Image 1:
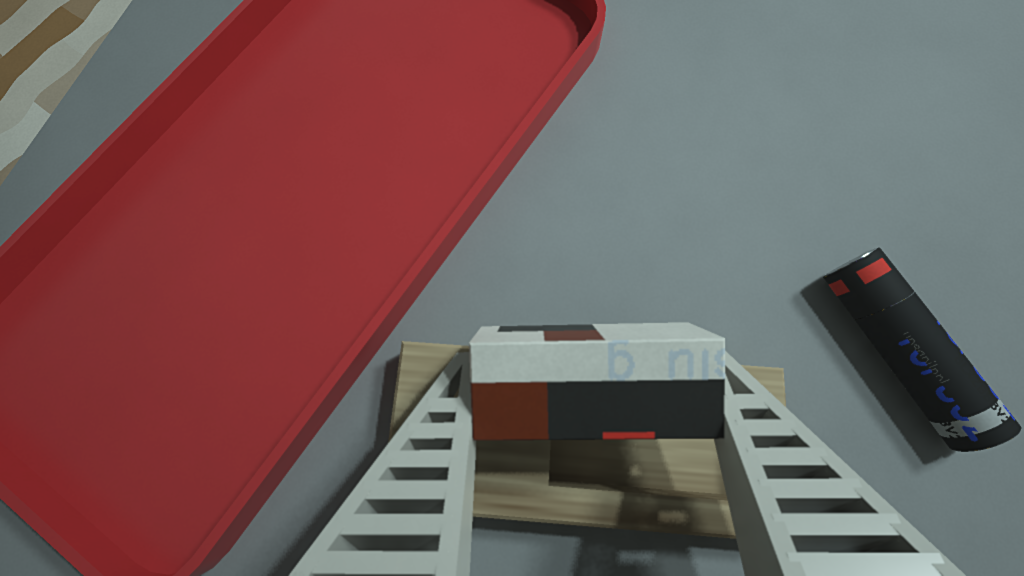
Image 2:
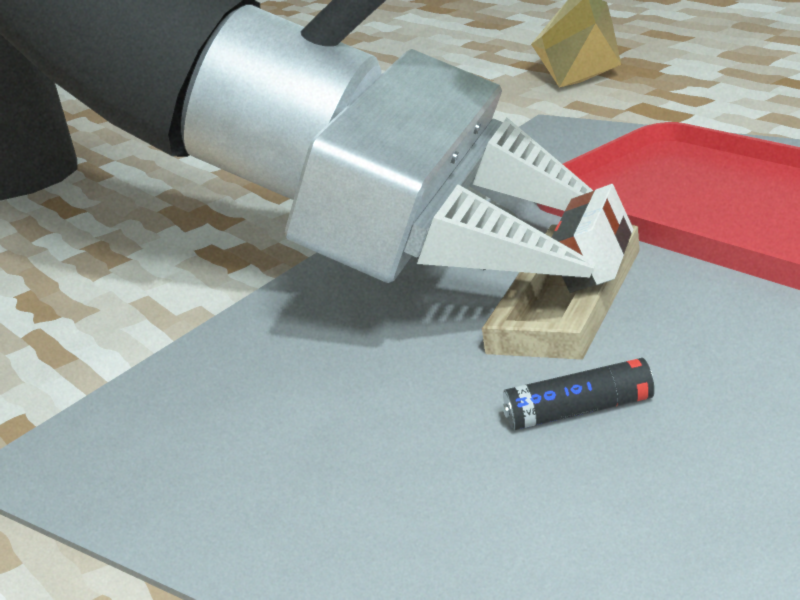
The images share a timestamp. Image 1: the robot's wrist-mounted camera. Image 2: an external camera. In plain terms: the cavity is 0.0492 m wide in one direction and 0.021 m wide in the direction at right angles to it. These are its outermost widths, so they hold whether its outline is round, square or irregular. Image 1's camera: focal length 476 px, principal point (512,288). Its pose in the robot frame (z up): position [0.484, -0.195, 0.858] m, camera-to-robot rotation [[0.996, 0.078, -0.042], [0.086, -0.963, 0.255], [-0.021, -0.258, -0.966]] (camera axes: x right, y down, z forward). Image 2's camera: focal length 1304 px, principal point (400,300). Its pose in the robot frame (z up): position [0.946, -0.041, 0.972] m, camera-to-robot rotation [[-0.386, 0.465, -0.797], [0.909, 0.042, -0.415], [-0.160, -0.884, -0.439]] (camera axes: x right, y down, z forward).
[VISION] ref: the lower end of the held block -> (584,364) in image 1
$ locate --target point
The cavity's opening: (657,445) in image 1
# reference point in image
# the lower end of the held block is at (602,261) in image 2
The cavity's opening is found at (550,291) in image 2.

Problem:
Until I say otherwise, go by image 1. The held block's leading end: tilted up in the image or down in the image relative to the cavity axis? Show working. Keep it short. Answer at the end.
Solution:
Leading end at (584,364)
20 mm back along its center line: (595,388)
If it were straight, that would be at (597,353)
The difference has a component of 34.2 px down in the image
At about 5.34 px/mm, that's 34.2 / 5.34 = 6.4 mm
Its rear end leans asin(6.4 / 20) = 19° that way, so its leading end points up in the image
=> Up
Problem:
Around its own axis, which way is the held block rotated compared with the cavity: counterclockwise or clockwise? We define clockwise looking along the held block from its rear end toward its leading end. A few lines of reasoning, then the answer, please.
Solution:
Across its leading end, its midline runs from (482,366) to (687,362)
Matched to the cavity, that would run from (483,357) to (687,371)
So it's rolled about 5° counterclockwise
=> Counterclockwise
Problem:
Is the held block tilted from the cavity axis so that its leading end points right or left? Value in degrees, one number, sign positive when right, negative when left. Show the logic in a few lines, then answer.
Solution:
Leading end at (584,364)
20 mm back along its center line: (595,388)
If it were straight, that would be at (597,353)
The difference has a component of 2.9 px left
At about 5.29 px/mm, that's 2.9 / 5.29 = 0.5 mm
Its rear end leans asin(0.5 / 20) = 1° that way, so its leading end points right
=> 1
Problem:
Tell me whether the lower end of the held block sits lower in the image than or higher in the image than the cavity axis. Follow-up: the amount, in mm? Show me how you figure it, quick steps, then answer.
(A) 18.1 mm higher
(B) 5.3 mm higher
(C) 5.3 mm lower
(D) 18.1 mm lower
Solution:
Leading end at (584,364), cavity at (657,445)
Gap along the axis ≈ 4.7 mm
Pushed straight in, it lands at (581,366)
Its miss has a component of 79.3 px up in the image
Scale that way ≈ 4.38 px/mm
Offset = 79.3 / 4.38 = 18.1 mm
=> A
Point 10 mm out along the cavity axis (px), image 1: (670,448)
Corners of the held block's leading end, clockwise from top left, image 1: (481,326), (687,322), (687,403), (484,405)
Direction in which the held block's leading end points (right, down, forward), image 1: [0.05, -0.07, 1.00]
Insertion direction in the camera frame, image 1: [0.02, 0.26, 0.97]
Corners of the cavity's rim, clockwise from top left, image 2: (542,262), (592,264), (559,322), (505,320)
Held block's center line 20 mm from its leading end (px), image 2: (582,217)
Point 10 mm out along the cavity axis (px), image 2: (547,268)
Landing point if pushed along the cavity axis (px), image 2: (604,271)
